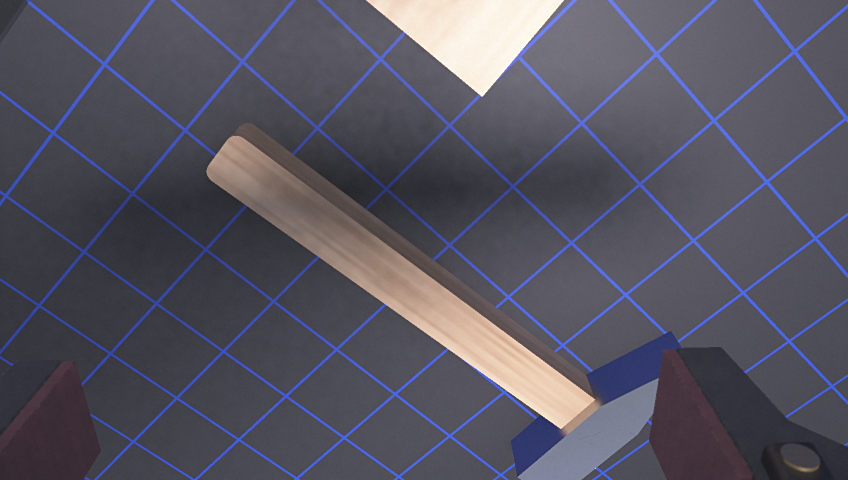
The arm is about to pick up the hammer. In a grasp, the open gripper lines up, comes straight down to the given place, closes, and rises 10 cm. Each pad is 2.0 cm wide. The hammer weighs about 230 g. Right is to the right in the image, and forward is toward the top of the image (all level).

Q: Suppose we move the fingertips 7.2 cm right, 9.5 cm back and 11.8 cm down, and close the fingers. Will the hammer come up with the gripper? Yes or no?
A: Yes
